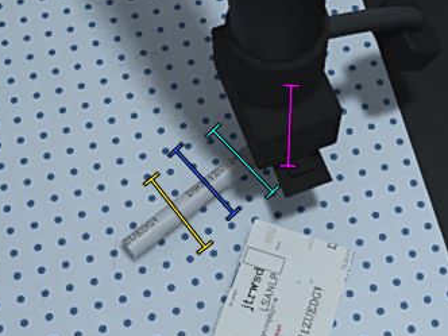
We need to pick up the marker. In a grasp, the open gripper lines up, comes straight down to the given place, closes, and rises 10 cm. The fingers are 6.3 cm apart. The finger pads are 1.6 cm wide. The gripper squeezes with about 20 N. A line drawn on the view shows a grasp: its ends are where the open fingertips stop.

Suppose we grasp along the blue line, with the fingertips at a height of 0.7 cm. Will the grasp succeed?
Yes.
